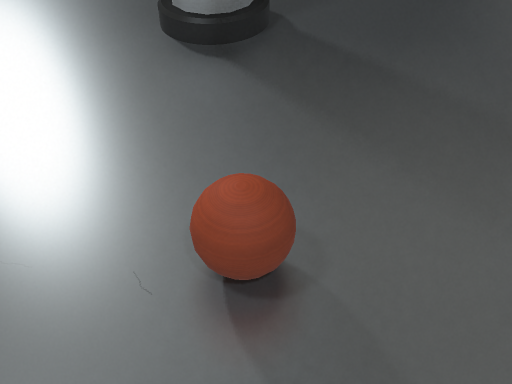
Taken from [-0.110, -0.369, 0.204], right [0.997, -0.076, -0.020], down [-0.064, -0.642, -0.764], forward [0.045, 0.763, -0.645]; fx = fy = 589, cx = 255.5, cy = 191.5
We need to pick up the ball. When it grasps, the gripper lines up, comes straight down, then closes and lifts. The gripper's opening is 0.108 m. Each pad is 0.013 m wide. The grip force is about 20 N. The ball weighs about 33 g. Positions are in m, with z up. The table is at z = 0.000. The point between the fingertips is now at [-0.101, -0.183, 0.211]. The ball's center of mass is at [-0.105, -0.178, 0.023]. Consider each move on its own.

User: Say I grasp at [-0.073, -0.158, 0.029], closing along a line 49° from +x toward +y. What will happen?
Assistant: A finger hits the ball on the way in.

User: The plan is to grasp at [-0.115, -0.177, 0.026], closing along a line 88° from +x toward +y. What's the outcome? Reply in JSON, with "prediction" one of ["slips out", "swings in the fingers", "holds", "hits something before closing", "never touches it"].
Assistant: {"prediction": "holds"}

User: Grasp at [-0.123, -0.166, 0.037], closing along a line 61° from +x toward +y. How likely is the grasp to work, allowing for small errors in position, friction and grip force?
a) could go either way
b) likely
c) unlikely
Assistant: c

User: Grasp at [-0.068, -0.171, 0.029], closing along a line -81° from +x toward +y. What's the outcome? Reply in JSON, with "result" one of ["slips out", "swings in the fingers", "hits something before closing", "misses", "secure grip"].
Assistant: {"result": "misses"}

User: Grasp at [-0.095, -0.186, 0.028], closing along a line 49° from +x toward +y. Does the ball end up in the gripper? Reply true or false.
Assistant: true

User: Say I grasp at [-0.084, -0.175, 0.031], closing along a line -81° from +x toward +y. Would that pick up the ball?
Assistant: No

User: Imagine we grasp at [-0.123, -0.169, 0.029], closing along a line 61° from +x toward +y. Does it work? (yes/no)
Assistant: no

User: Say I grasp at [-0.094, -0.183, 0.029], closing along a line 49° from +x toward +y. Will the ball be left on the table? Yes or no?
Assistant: No

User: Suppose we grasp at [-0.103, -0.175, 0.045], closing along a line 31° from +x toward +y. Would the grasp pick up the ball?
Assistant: No.

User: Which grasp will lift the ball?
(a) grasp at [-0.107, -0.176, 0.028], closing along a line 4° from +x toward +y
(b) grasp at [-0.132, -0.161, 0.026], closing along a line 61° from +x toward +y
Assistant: (a)
